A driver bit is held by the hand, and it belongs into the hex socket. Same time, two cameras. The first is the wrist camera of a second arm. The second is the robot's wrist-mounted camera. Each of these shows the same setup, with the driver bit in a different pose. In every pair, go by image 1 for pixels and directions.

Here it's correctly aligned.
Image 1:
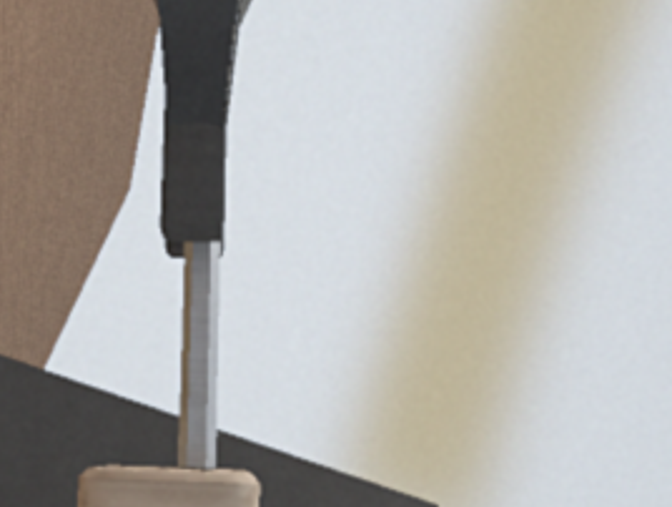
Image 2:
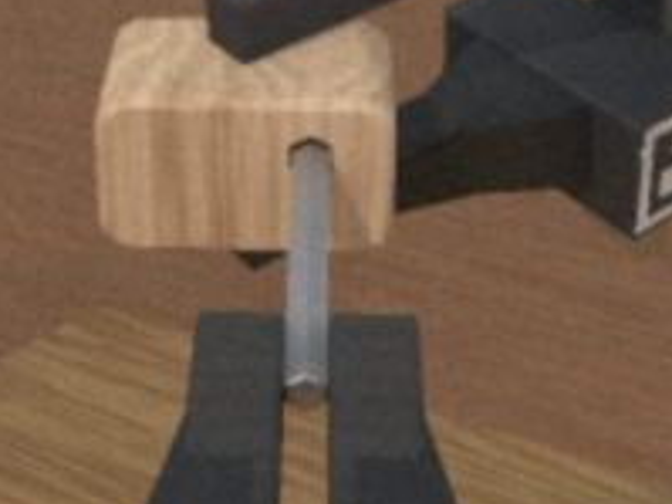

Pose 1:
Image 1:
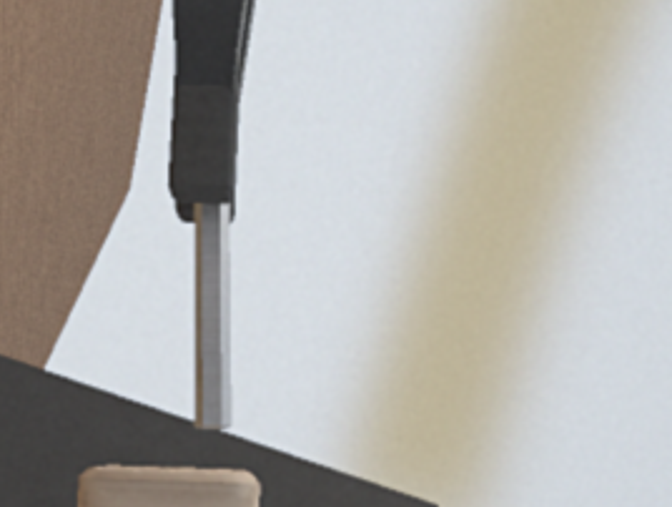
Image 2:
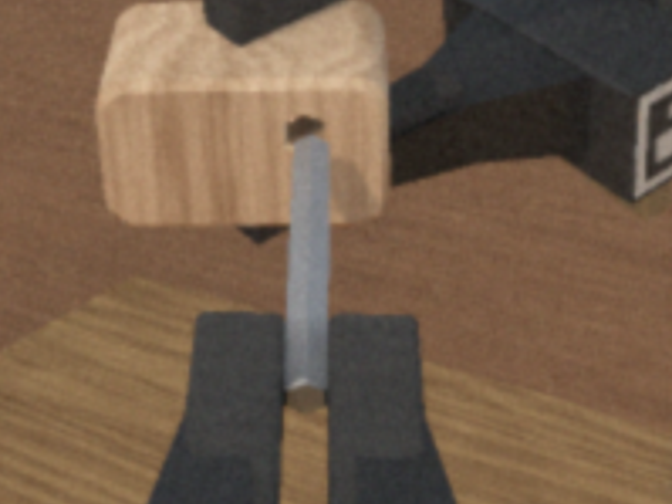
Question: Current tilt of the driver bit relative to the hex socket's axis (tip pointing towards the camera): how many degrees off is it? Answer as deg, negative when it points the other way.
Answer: 0
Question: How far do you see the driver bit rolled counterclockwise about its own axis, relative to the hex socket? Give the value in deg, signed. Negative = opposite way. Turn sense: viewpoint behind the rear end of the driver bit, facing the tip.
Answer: -2
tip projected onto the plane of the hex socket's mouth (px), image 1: [211, 471]
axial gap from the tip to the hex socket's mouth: 4.5 mm

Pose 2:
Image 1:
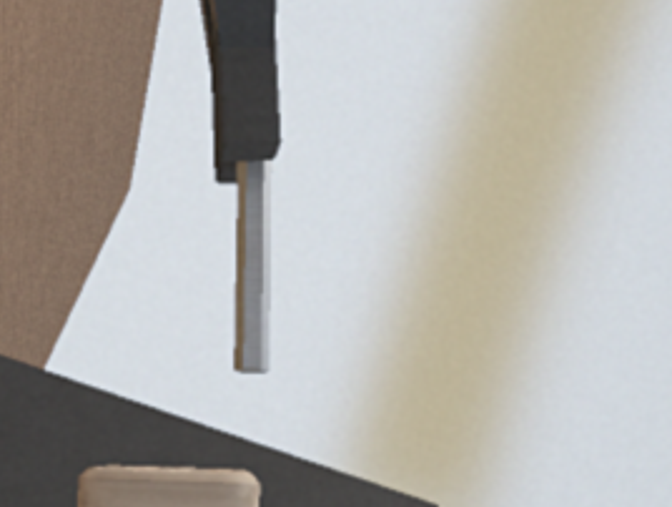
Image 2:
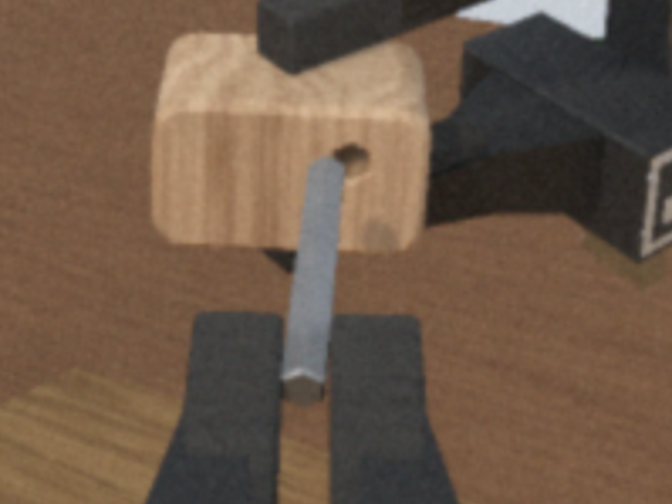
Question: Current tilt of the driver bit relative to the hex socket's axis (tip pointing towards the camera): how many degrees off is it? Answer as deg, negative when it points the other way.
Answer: 3
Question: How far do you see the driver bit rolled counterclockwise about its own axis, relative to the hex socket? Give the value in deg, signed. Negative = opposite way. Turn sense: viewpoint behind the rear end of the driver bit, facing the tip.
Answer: 2
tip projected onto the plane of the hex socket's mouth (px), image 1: [250, 472]
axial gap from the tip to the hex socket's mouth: 10.9 mm

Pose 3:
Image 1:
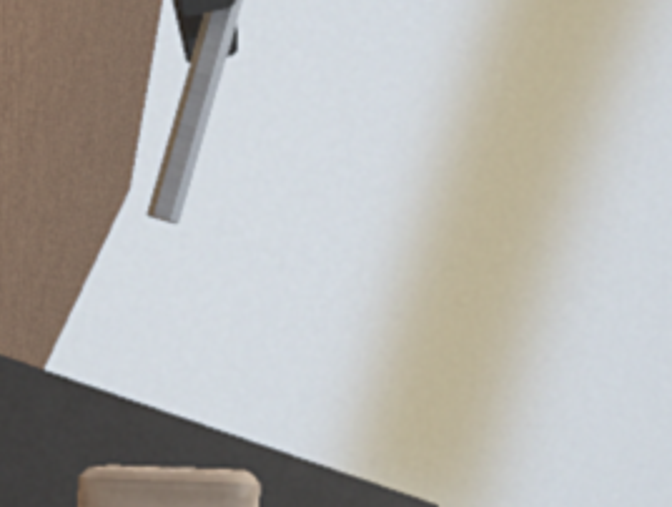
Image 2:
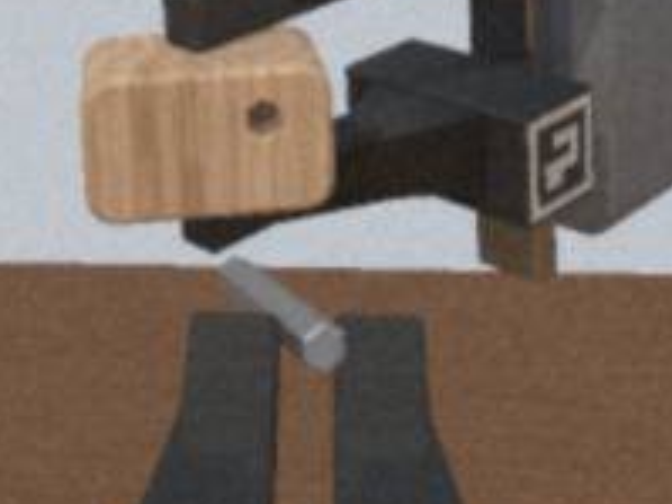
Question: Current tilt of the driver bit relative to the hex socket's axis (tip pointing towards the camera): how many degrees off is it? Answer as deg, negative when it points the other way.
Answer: -10
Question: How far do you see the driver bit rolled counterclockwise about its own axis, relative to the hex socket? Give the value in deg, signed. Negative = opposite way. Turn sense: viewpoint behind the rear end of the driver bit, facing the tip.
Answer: 2
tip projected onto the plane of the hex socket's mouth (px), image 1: [153, 468]
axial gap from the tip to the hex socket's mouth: 28.8 mm
